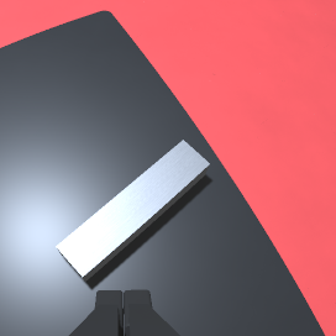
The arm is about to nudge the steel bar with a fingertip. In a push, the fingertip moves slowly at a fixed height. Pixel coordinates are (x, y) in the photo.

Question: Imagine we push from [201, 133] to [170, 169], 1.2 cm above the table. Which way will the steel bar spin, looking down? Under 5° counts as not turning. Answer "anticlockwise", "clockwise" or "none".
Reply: none
